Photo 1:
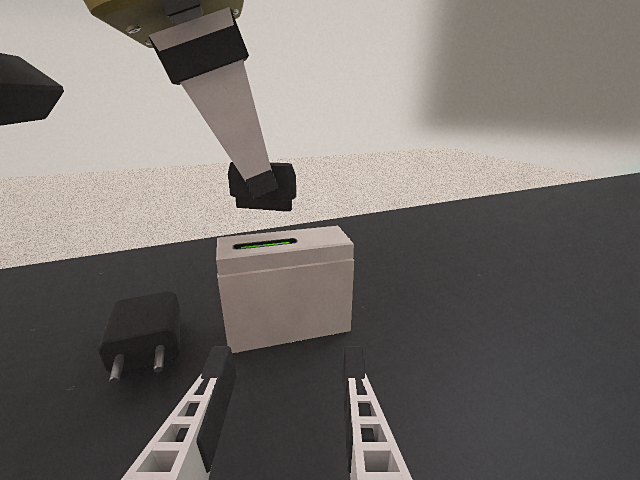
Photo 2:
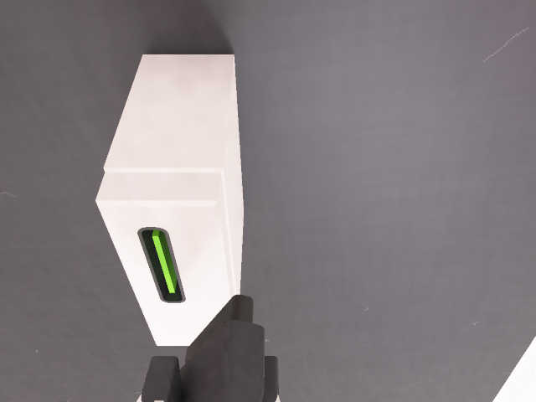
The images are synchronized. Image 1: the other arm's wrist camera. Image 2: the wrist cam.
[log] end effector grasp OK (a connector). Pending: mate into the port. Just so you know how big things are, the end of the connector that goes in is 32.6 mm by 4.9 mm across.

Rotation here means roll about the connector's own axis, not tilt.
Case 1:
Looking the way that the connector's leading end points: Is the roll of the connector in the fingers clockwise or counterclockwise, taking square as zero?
clockwise
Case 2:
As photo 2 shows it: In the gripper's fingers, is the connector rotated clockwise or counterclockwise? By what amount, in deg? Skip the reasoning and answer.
clockwise, 27 degrees
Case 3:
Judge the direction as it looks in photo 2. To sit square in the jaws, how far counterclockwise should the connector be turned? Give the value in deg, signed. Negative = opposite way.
27
